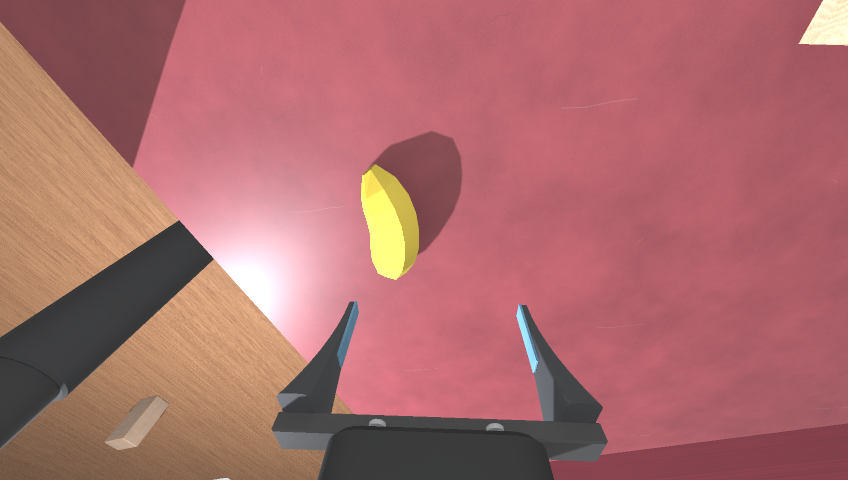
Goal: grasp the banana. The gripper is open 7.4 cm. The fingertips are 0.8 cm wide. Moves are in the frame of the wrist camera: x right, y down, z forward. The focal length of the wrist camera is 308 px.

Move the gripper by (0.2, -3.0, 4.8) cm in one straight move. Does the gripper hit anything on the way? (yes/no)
no

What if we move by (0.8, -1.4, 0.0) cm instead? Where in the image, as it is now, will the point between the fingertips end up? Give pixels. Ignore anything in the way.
(453, 277)

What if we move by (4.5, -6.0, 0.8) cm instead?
(527, 181)

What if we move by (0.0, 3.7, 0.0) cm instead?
(436, 388)

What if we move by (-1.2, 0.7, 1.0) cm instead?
(411, 316)
